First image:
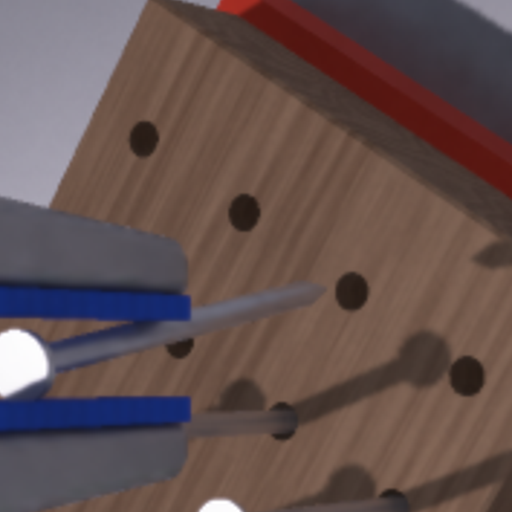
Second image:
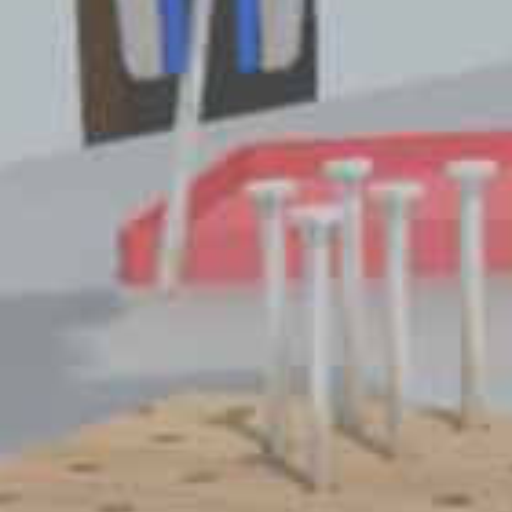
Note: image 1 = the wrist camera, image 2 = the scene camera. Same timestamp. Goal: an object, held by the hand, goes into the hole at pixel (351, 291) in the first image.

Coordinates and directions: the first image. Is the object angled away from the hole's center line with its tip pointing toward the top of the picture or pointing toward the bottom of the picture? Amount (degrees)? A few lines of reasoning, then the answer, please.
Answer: Tip at [325, 288]
30 mm back along its center line: [137, 336]
If it were straight, that would be at [126, 277]
The difference has a component of 59.0 px toward the bottom of the picture
At about 12.21 px/mm, that's 59.0 / 12.21 = 4.8 mm
Its rear end leans asin(4.8 / 30) = 9° that way, so its tip points toward the top of the picture
Answer: up, 9°
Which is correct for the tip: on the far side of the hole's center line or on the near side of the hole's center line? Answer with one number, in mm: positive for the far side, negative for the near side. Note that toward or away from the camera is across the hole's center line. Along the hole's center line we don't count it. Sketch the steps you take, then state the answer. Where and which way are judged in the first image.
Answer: The first image: tip at [325, 288], hole at [351, 291]
The second image: tip at [164, 311], hole at [165, 438]
Let g be the gap along the axis, d the offset away from the first image's camera, and s the offset downward in the first image
s ≈ -0.2 mm
In the first image it looks 2.5 mm out along the axis: 0.53 g + 0.85 d = 2.5
In the second image it looks 14.9 mm out along the axis: 0.98 g - 0.2 d - 0.02 s = 14.9
Solving: g = 14.0 mm, d = -5.8 mm
Answer: -5.8
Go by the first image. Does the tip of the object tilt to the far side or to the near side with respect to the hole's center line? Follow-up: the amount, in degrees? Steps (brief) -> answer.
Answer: If it were straight, the object would be seen about 33° from end-on
It's seen about 32° from end-on
Its rear end leans 33 - 32 = 1° to the near side, so its tip points to the far side
Answer: far side, 1°
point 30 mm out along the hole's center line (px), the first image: [174, 281]
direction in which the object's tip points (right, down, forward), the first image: [0.48, -0.16, 0.86]
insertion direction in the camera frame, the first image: [0.51, 0.00, 0.86]
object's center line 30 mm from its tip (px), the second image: [196, 47]
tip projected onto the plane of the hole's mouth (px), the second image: [169, 428]
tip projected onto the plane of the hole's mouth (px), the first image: [400, 292]
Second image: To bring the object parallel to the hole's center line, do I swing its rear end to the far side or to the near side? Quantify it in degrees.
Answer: near side, 1°
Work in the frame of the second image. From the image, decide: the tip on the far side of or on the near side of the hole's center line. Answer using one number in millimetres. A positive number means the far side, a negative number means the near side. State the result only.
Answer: 5.8
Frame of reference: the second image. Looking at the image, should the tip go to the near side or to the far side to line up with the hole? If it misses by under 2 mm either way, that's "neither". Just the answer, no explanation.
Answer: near side
